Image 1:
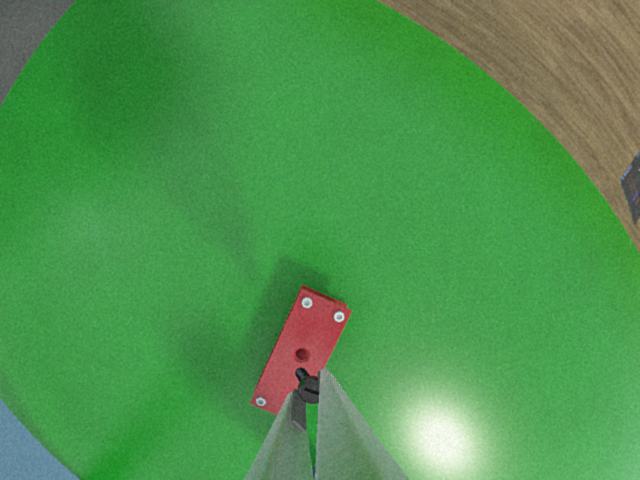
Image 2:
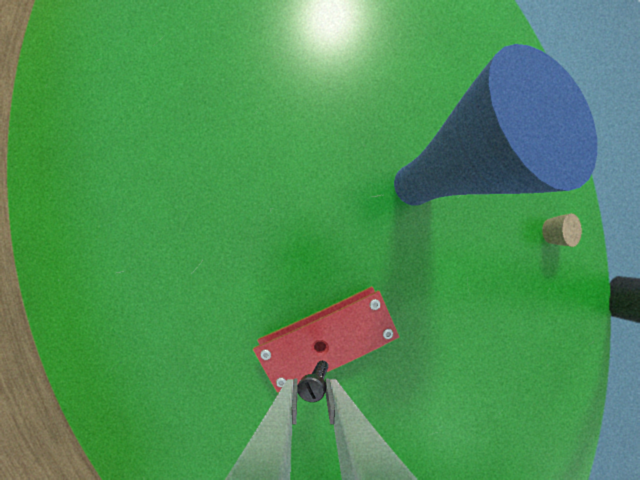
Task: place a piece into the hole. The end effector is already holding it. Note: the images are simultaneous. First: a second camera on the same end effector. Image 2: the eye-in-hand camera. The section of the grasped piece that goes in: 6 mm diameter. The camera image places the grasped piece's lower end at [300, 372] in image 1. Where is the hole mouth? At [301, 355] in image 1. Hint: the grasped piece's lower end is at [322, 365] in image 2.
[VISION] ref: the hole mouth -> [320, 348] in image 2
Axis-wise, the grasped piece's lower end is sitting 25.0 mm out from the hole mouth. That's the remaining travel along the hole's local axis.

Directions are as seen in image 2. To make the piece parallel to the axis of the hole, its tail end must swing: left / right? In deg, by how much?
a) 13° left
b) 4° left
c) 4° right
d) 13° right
d
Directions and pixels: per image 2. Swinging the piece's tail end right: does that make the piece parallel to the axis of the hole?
yes
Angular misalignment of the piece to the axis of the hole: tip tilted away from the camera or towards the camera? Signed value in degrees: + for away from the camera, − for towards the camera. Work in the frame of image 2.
3
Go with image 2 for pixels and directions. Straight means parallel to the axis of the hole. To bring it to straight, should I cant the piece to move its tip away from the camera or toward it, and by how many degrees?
Tip toward the camera, 3°
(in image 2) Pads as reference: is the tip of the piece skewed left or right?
right
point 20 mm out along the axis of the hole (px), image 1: [301, 369]
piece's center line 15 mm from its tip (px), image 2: [316, 377]
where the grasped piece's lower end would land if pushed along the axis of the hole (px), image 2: [320, 348]
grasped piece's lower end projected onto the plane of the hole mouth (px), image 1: [301, 354]
